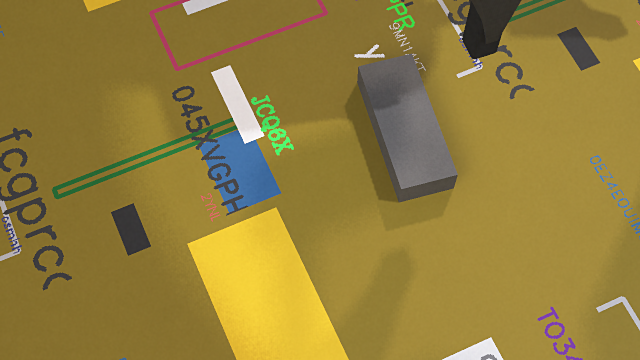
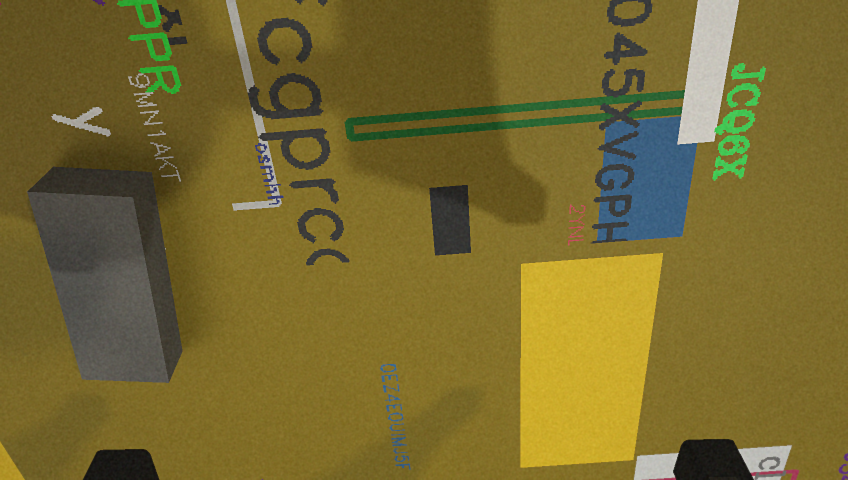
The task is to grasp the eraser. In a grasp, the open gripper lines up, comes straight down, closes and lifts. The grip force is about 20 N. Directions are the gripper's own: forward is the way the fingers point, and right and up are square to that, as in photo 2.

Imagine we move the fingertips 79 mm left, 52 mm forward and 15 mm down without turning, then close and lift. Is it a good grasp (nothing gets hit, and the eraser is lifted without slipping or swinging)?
Yes.
